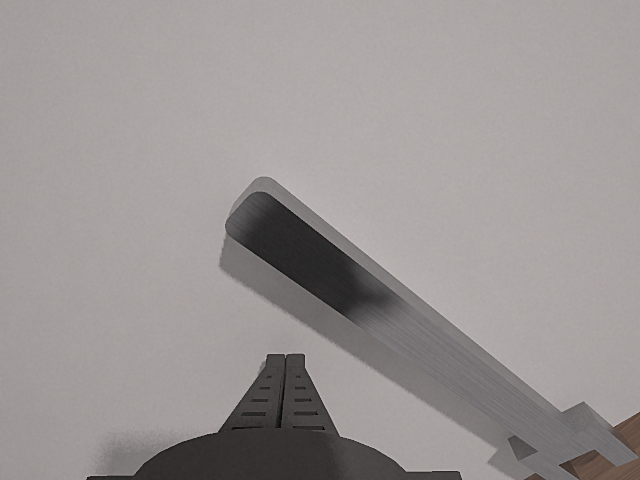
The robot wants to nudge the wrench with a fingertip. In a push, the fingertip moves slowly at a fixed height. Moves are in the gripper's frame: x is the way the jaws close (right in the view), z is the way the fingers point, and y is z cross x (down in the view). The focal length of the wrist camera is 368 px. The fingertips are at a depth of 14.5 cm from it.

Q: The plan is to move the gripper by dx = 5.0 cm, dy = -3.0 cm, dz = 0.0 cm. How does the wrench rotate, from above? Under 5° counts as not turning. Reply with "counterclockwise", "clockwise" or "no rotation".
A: clockwise
